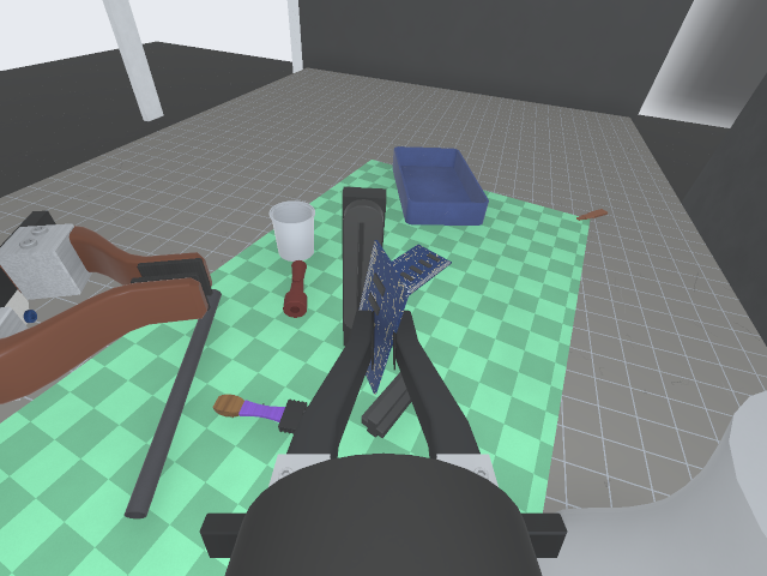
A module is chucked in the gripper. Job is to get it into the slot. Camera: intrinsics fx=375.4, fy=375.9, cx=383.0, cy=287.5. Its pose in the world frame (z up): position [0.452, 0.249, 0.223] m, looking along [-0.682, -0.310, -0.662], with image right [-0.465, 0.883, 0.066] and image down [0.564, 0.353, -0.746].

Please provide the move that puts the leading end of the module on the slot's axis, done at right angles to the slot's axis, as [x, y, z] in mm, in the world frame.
[1.2, -2.1, 3.3]

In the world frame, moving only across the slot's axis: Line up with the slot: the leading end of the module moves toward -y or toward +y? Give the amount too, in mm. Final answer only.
2 mm -y

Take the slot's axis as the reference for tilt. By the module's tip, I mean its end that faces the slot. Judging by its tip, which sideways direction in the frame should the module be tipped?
Right

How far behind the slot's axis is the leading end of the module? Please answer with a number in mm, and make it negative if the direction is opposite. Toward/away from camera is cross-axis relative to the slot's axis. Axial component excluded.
+3

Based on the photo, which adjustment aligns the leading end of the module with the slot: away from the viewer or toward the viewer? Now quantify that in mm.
3 mm toward

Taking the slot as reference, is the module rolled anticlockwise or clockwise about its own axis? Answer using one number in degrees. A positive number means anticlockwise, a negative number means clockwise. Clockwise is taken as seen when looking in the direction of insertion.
-9

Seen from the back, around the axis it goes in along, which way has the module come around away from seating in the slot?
Clockwise

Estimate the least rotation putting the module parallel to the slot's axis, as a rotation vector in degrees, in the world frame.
[0, -1, -22]

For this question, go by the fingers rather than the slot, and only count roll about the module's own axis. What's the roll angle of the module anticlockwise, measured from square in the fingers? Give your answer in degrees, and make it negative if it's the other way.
-13

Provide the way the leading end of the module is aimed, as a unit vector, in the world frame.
[-0.64, -0.77, 0.01]

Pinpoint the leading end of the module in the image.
[362, 296]

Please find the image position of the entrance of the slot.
[359, 280]

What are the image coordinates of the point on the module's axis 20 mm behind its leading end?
[374, 319]

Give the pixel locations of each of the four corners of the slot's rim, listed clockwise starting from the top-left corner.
[359, 225], [363, 225], [359, 324], [356, 324]

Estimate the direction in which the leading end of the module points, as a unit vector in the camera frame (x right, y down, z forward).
[-0.38, -0.64, 0.67]

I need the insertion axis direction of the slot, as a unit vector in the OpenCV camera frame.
[-0.01, -0.66, 0.75]

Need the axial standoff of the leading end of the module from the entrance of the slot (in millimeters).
11

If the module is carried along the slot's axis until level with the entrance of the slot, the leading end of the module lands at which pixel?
[363, 284]

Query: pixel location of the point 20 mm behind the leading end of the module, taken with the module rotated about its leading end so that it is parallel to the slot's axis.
[361, 320]
